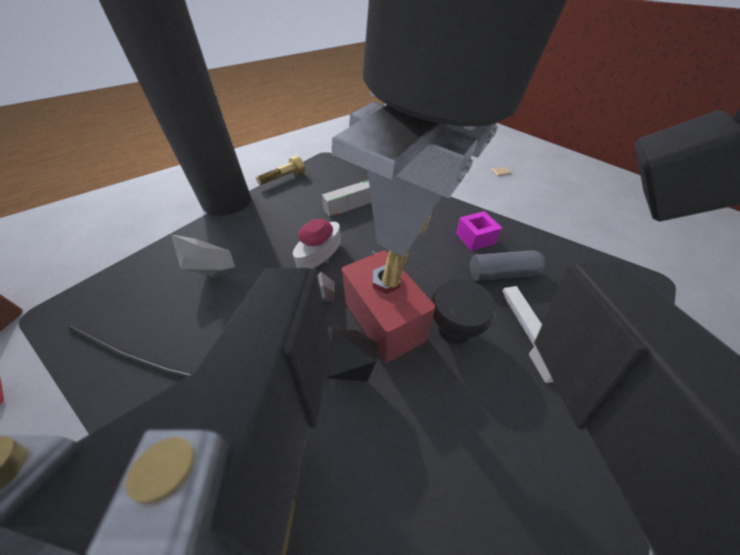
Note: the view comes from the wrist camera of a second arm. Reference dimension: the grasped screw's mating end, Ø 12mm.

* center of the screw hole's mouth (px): (386, 275)
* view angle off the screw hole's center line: 43 deg
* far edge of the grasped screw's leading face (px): (390, 274)
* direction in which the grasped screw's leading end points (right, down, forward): [-0.14, 0.64, 0.75]
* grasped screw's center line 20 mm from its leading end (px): (396, 260)
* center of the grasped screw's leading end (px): (390, 280)
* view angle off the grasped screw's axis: 42 deg
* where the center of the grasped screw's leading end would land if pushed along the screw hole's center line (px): (390, 283)
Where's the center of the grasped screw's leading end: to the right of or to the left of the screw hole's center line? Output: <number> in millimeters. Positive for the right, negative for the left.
+3.1
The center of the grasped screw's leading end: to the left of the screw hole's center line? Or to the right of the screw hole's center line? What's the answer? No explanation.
right
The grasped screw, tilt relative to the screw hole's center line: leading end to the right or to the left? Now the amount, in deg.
left, 8 deg
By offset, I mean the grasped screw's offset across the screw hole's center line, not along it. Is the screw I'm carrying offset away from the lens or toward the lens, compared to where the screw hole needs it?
It's offset toward the lens.
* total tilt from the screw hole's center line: 8 deg
